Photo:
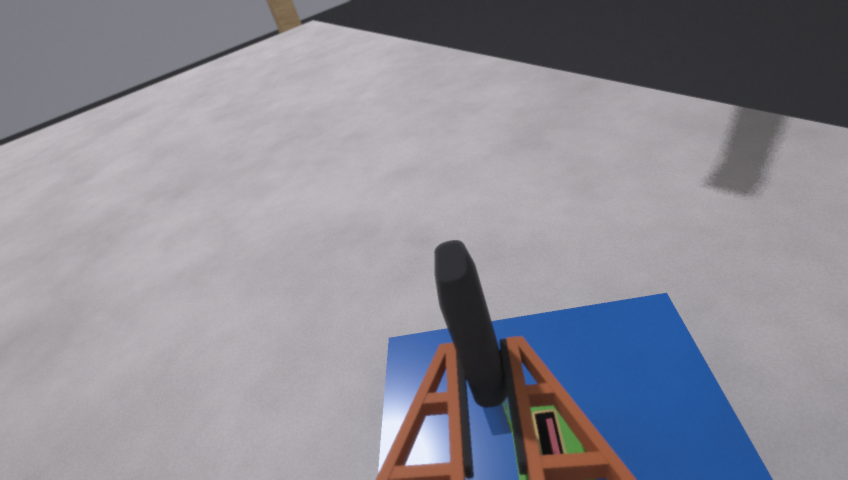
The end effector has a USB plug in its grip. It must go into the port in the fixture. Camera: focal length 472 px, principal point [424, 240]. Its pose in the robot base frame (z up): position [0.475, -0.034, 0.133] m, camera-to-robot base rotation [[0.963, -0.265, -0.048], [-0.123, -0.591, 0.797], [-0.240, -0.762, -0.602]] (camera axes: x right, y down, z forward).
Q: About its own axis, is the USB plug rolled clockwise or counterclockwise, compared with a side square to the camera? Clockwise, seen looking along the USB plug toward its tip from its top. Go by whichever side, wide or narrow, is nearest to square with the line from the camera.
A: clockwise
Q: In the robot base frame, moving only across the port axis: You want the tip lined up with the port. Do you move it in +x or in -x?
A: +x
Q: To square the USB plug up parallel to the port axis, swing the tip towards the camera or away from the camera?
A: away
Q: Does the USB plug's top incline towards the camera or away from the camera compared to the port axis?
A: away
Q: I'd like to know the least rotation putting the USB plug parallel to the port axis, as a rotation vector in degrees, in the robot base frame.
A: [2, 2, 0]
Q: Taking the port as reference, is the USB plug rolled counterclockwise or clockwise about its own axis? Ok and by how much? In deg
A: 0.0°
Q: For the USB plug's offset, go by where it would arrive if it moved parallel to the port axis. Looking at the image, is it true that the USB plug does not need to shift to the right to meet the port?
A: No
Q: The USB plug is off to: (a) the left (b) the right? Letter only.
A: a
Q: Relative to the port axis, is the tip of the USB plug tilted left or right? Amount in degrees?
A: right, 2.1°
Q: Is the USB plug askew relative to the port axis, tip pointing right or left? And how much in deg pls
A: right, 2.1°
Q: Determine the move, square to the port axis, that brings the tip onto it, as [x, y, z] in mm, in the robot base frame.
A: [9.7, -4.4, 0.0]
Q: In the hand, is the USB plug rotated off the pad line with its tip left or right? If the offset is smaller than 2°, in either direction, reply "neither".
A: right
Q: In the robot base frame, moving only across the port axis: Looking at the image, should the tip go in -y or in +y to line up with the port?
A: -y
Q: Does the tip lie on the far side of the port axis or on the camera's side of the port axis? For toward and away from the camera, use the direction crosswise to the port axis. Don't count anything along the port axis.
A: far side
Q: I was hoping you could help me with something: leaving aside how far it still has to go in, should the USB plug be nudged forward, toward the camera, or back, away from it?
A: forward
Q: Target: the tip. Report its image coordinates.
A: [499, 410]
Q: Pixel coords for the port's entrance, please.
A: [549, 436]
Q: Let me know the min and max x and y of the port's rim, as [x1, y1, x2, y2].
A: [534, 411, 565, 463]
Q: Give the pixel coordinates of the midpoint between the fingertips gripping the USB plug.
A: [481, 346]
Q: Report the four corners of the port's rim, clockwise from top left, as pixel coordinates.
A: [534, 413], [553, 411], [565, 461], [544, 463]
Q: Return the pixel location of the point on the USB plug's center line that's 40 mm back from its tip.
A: [458, 287]
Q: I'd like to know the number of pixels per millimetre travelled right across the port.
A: 4.3
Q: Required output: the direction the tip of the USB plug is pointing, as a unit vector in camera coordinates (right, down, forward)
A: [0.28, 0.77, 0.57]
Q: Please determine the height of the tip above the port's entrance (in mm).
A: 8.1 mm
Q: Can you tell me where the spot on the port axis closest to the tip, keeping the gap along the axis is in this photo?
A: [546, 417]
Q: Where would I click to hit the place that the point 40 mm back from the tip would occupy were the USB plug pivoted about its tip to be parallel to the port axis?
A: [467, 290]
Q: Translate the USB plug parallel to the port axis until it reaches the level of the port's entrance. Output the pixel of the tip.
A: [503, 429]
